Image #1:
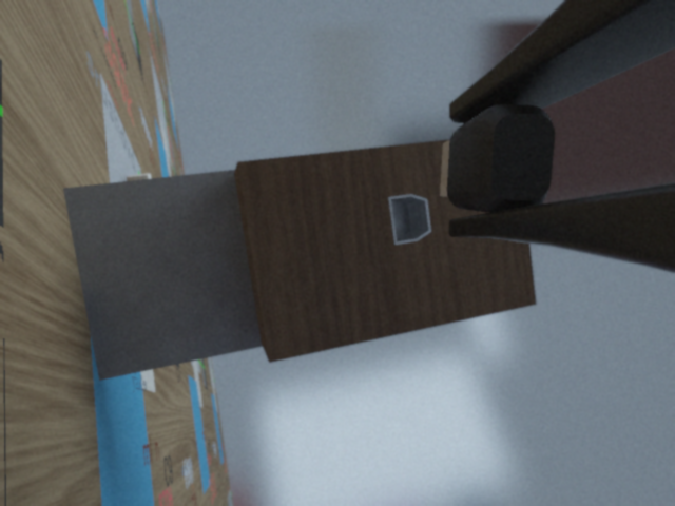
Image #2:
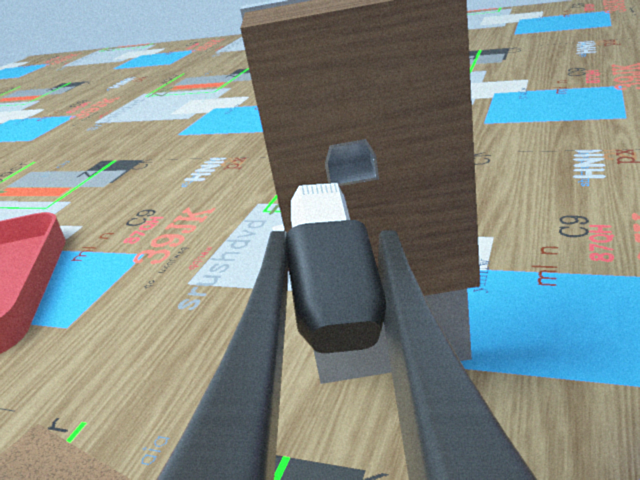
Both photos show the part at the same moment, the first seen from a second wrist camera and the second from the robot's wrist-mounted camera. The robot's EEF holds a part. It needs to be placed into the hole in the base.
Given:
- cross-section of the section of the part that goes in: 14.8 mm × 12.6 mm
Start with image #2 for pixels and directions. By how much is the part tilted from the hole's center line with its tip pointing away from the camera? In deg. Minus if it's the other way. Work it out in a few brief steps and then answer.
If it were straight, the part would be seen about 25° from end-on
It's seen about 43° from end-on
Its back end leans 43 - 25 = 18° further from the camera, so its tip points nearer to the camera
Answer: -18

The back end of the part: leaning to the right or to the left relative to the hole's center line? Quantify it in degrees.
2 degrees right

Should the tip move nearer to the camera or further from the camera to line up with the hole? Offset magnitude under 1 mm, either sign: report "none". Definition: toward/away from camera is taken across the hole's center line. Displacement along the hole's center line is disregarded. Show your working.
Image #2: tip at (317, 201), hole at (350, 163)
Image #1: tip at (463, 170), hole at (410, 218)
Let g be the gap along the axis, d the offset away from image #2's camera, and s the offset to the right in image #2
s ≈ -12.0 mm
In image #2 it looks 7.8 mm out along the axis: 0.38 g + 0.92 d + 0.07 s = 7.8
In image #1 it looks 15.8 mm out along the axis: 0.41 g - 0.91 d + 0.07 s = 15.8
Solving: g = 32.0 mm, d = -3.8 mm
Answer: Further

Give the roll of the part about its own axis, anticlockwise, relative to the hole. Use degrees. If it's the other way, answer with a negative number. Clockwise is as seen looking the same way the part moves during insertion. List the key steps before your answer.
Across its tip, its midline runs from (291, 203) to (343, 199)
Matched to the hole, that would run from (291, 206) to (343, 196)
So it's rolled about 9° clockwise
Answer: -9

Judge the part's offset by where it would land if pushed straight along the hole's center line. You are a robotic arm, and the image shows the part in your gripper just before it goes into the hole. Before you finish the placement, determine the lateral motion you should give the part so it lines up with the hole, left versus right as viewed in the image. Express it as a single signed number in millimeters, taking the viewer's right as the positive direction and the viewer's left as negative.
+12.0 mm

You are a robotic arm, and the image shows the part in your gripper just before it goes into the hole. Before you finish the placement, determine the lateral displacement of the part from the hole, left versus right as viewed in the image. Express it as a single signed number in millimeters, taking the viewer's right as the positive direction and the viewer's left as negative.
-12.0 mm
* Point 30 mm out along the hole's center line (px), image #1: (453, 214)
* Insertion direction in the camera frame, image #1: [-0.26, -0.04, 0.97]
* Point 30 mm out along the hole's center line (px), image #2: (361, 202)
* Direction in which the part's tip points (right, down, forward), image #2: [-0.14, -0.71, 0.69]
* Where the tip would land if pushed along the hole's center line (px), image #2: (312, 159)
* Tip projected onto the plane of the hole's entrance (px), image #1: (415, 183)

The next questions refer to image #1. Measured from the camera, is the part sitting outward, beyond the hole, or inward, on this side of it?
Outward

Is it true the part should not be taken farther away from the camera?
Yes
